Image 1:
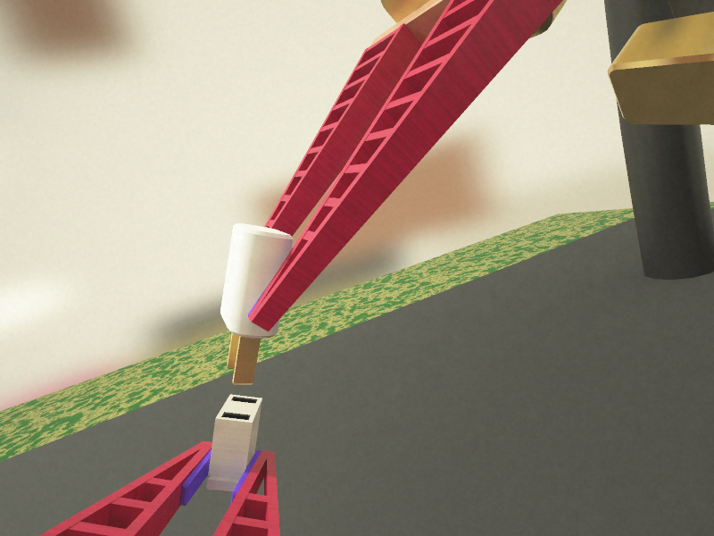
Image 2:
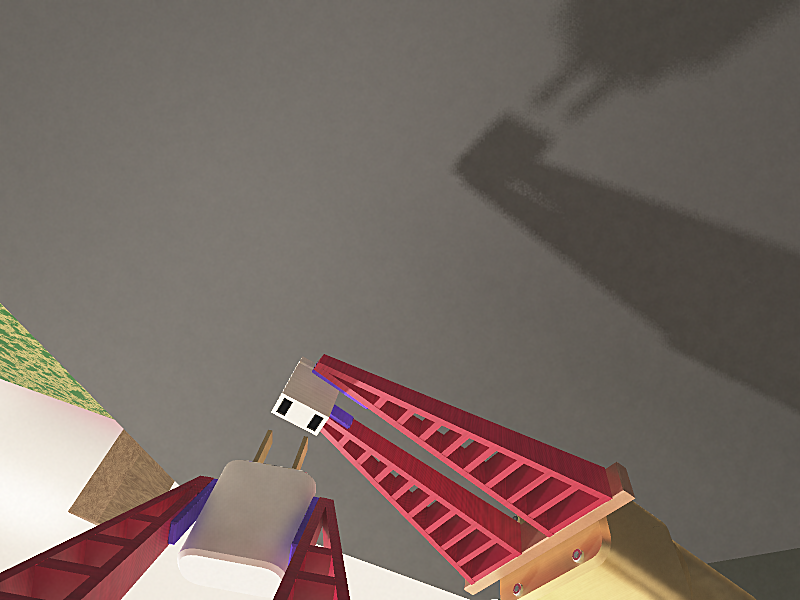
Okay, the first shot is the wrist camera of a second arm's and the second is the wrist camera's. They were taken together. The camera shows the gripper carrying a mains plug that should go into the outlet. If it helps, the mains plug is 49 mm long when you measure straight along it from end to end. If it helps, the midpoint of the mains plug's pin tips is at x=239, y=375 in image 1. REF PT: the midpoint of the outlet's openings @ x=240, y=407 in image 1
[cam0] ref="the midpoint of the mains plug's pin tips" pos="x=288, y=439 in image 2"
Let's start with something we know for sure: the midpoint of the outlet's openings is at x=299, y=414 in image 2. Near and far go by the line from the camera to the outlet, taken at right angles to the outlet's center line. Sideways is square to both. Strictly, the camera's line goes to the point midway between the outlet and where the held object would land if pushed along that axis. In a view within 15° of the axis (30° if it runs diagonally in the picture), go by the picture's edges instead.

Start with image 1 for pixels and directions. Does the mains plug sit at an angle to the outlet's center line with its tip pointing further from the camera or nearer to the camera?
Further

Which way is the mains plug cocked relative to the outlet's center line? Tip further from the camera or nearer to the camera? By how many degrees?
2 deg further
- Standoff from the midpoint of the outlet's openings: 10.6 mm
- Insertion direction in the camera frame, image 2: [0.14, -0.48, 0.87]
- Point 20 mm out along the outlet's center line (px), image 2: x=280, y=456
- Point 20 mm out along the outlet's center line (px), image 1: x=248, y=348
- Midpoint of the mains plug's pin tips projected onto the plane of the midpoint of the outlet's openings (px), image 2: x=298, y=417

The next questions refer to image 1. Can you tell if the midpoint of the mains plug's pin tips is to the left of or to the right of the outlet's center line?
Left

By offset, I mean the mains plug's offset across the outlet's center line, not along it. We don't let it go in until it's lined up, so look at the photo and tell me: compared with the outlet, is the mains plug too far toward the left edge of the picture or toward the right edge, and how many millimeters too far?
Toward the left edge, 1.7 mm
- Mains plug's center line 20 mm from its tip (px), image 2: x=268, y=485

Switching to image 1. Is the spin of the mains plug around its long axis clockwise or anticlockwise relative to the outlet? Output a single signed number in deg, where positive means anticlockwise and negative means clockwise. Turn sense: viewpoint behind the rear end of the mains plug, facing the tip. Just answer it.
22

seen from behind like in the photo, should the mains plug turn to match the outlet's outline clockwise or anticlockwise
clockwise
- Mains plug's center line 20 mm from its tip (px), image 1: x=248, y=317
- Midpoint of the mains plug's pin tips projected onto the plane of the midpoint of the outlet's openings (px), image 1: x=235, y=407
